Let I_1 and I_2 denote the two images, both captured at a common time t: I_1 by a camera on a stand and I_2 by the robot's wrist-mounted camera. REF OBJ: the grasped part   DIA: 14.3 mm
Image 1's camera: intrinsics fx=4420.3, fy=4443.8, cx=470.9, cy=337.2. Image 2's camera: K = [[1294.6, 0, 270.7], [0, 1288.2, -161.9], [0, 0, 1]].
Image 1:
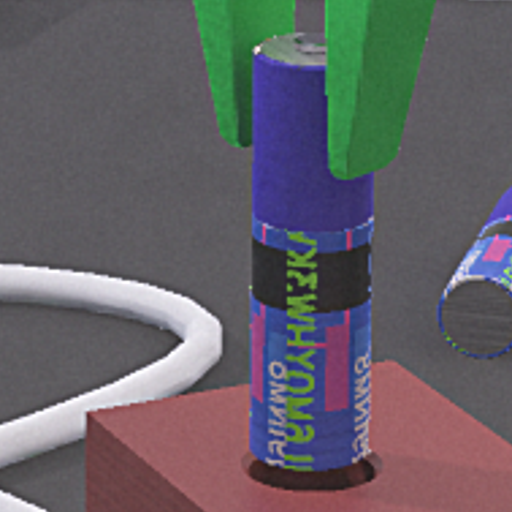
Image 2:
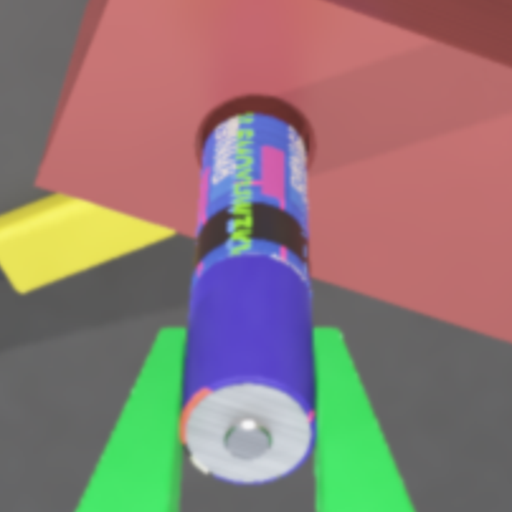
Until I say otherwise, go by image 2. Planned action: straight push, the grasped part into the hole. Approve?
Yes. It's lined up and straight, so push it straight in.
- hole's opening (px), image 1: [312, 464]
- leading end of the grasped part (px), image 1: [308, 450]
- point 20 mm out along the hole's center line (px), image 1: [314, 307]
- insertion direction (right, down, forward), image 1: [-0.03, 0.94, 0.35]
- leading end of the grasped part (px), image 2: [254, 157]
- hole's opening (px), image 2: [255, 146]
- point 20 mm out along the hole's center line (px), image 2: [253, 235]
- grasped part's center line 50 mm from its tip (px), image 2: [248, 433]
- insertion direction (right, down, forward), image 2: [0.00, -0.34, 0.94]
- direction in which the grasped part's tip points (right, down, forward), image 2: [0.00, -0.34, 0.94]
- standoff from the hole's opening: 2 mm
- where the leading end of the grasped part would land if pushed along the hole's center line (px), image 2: [254, 149]
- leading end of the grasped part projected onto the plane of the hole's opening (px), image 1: [308, 465]
